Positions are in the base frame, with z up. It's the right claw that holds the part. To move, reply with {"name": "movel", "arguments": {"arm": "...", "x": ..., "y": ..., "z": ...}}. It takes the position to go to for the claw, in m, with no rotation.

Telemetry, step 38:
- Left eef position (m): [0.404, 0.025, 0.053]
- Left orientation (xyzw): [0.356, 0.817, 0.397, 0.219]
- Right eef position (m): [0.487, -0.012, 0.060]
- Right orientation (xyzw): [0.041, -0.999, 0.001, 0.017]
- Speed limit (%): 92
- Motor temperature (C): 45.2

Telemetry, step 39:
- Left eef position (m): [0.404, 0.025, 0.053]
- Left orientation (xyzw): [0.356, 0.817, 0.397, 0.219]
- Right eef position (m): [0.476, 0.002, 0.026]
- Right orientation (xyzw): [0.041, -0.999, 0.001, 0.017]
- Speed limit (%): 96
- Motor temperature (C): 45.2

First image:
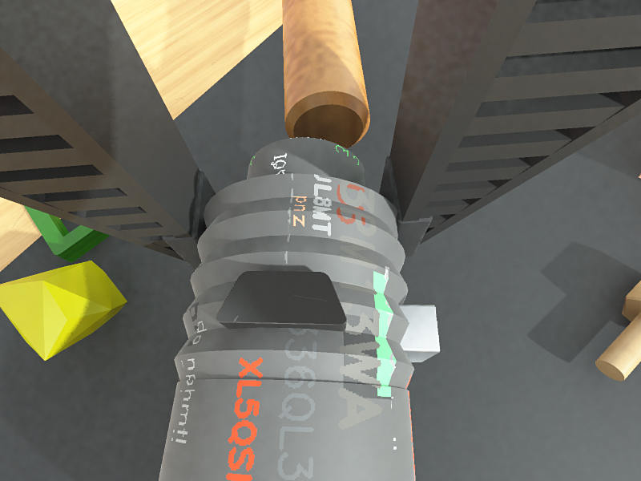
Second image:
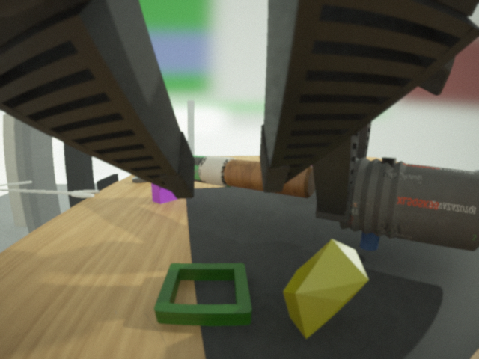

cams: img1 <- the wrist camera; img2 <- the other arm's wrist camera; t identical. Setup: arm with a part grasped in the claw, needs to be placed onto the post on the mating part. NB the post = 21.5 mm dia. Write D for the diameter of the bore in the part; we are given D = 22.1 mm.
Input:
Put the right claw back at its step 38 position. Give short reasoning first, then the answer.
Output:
Now at [0.476, 0.002, 0.026]
Move by [0.011, -0.014, 0.034]
x: 0.476 + 0.011 = 0.487
y: 0.002 - 0.014 = -0.012
z: 0.026 + 0.034 = 0.060
Answer: {"name": "movel", "arguments": {"arm": "right", "x": 0.487, "y": -0.012, "z": 0.060}}
